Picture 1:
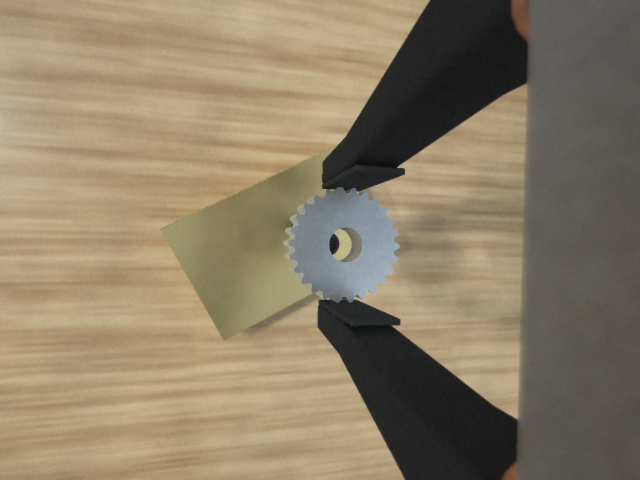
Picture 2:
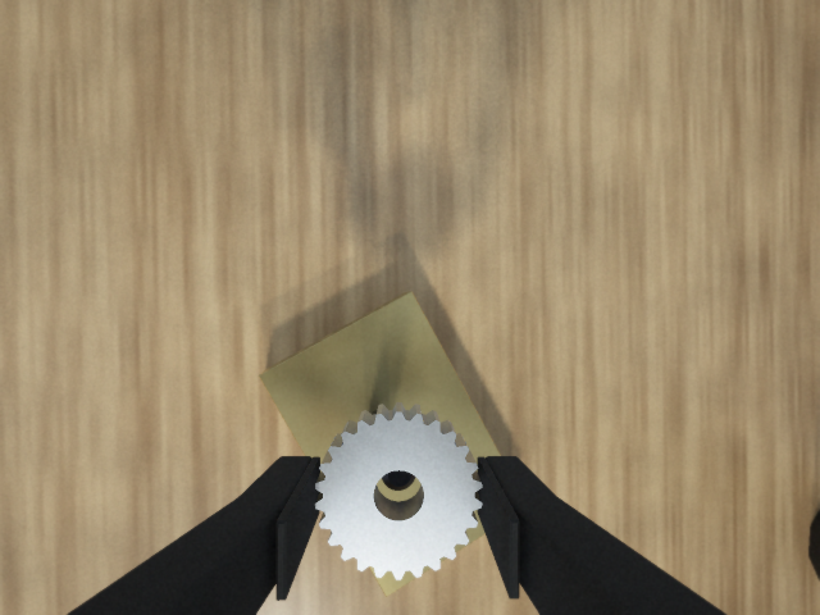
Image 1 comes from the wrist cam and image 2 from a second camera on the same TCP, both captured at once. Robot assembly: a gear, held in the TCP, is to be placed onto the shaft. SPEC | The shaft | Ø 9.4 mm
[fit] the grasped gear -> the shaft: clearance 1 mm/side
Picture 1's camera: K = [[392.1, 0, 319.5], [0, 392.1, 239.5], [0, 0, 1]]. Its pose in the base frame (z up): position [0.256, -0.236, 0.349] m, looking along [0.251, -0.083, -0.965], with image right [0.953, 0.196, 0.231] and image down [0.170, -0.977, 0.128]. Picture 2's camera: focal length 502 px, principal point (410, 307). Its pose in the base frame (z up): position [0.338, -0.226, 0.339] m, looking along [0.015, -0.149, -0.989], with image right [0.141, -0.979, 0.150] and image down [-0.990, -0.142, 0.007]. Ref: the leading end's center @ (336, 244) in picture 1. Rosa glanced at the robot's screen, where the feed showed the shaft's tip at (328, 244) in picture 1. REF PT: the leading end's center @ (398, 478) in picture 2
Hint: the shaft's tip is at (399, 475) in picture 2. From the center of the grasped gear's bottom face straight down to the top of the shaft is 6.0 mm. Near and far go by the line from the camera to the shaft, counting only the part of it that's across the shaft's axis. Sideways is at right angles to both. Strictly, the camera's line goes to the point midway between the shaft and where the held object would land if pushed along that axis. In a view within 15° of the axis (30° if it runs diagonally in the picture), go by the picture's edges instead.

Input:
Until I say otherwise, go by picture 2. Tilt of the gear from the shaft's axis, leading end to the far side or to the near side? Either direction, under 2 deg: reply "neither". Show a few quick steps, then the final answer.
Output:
Leading end at (398, 478)
10 mm back along its center line: (398, 493)
If it were straight, that would be at (404, 493)
The difference has a component of 2.0 px to the near side
At about 4.28 px/mm, that's 2.0 / 4.28 = 0.5 mm
Its rear end leans asin(0.5 / 10) = 3° that way, so its leading end points to the far side
So: far side
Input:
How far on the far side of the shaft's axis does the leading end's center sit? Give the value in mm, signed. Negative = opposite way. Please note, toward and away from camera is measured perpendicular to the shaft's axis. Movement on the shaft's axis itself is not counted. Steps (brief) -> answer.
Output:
Picture 2: leading end at (398, 478), shaft at (399, 475)
Picture 1: leading end at (336, 244), shaft at (328, 244)
Let g be the gap along the axis, d the offset away from picture 2's camera, and s the offset to the right in picture 2
s ≈ -0.5 mm
In picture 2 it looks 0.7 mm out along the axis: 0.35 g + 0.94 d = 0.7
In picture 1 it looks 2.4 mm out along the axis: 0.29 g - 0.65 d + 0.7 s = 2.4
Solving: g = 6.1 mm, d = -1.5 mm
So: -1.5
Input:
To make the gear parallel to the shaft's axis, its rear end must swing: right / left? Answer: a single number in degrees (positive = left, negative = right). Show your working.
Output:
Leading end at (398, 478)
10 mm back along its center line: (398, 493)
If it were straight, that would be at (404, 493)
The difference has a component of 5.4 px left
At about 4.43 px/mm, that's 5.4 / 4.43 = 1.2 mm
Its rear end leans asin(1.2 / 10) = 7° that way, so its leading end points right
So: -7
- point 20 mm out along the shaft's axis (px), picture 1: (344, 253)
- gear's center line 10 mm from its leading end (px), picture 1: (344, 244)
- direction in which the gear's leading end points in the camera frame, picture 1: [-0.24, 0.00, 0.97]
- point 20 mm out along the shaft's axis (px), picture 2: (411, 505)
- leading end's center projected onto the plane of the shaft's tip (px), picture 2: (396, 470)
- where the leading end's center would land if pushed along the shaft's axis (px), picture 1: (332, 242)
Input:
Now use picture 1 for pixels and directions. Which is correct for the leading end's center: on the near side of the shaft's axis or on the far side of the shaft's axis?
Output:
far side
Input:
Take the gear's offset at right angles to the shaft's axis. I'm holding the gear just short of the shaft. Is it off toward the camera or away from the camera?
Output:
It's off away from the camera.
